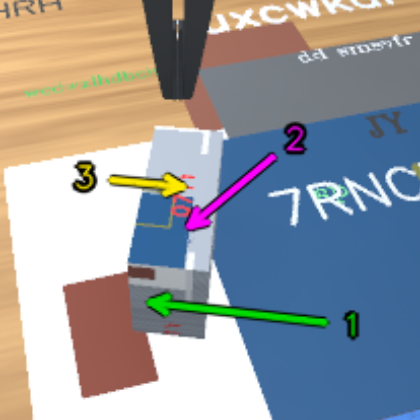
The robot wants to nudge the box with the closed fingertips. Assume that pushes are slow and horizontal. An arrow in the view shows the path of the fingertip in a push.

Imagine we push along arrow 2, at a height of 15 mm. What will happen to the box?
It slides, and turns counterclockwise by about 25° (seen from above).
